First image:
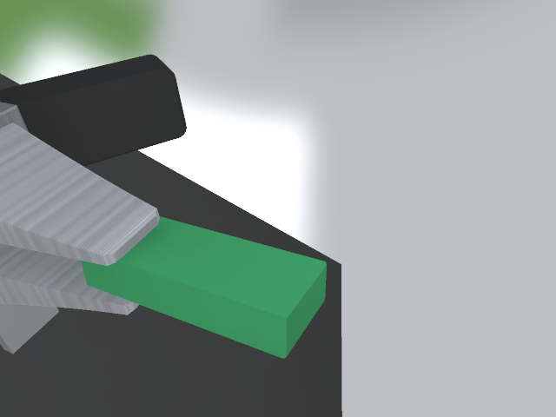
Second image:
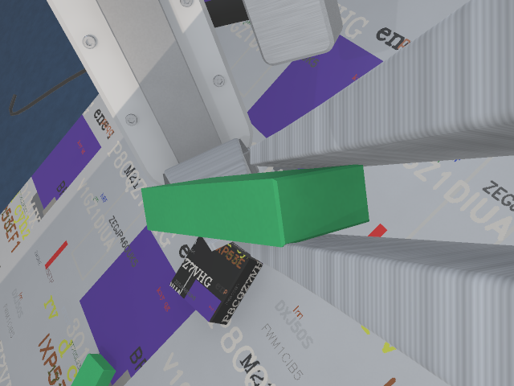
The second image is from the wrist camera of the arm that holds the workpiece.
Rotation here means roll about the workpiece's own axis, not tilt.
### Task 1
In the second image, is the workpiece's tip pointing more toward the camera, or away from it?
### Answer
Away
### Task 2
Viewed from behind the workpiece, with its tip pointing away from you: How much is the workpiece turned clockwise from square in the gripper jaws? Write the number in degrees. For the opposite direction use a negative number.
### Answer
-9
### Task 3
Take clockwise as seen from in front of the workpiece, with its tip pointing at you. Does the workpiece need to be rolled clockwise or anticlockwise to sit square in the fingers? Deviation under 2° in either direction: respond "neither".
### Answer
Anticlockwise
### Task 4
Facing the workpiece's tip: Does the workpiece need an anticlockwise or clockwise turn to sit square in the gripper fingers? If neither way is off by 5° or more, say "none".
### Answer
Anticlockwise
